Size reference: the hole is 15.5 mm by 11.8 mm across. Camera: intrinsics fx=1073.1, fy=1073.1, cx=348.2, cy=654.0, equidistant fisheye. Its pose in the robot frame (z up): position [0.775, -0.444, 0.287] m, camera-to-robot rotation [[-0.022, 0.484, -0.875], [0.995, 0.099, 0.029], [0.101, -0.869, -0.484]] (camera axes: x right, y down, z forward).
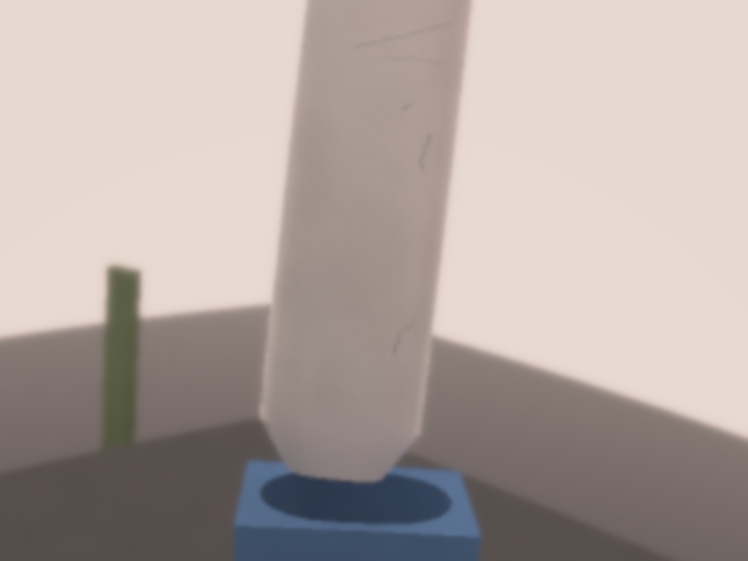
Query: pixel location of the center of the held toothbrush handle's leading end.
[334, 472]

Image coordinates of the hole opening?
[356, 495]

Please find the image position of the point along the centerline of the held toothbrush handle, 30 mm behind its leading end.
[376, 107]

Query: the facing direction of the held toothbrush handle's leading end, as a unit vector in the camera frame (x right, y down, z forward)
[-0.11, 0.93, 0.34]

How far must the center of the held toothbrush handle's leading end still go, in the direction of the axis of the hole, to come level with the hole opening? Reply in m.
0.0010 m

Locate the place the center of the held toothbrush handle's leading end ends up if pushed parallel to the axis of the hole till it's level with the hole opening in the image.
[334, 484]

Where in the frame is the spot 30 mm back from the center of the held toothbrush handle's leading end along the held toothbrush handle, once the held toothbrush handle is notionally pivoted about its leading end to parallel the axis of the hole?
[356, 100]

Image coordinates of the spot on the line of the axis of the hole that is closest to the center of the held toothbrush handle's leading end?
[356, 483]

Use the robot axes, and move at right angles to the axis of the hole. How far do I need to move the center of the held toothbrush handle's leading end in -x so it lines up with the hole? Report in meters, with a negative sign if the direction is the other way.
-0.0023

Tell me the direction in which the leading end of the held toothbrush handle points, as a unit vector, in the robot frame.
[0.15, -0.01, -0.99]

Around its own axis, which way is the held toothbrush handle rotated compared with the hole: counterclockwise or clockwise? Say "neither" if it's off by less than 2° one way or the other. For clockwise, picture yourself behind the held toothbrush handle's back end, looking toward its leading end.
neither

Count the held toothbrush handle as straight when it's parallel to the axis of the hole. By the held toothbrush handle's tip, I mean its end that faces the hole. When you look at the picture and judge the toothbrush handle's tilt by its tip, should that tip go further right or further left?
The tip should go further right.

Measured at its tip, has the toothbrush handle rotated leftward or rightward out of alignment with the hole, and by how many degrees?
Leftward, 3°

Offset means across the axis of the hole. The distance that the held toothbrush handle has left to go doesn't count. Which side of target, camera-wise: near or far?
Far.

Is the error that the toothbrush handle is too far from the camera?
Yes

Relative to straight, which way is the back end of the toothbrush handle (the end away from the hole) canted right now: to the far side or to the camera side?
Far side

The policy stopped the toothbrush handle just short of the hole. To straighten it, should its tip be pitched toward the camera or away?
Its tip should be pitched away from the camera.

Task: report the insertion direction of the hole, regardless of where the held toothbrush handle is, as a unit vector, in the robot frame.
[0.00, 0.04, -1.00]
